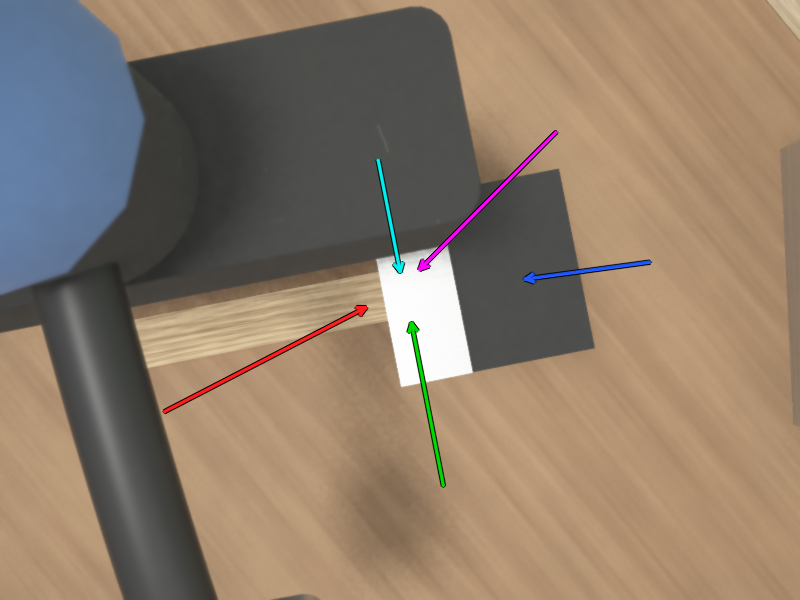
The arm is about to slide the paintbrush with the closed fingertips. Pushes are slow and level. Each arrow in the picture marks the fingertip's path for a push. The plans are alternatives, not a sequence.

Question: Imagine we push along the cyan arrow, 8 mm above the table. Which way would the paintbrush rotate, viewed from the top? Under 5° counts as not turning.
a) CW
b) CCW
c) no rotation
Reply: c

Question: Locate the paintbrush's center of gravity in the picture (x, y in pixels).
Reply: (402, 292)

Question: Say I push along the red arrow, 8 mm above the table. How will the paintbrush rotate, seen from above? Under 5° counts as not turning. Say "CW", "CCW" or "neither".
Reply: CW
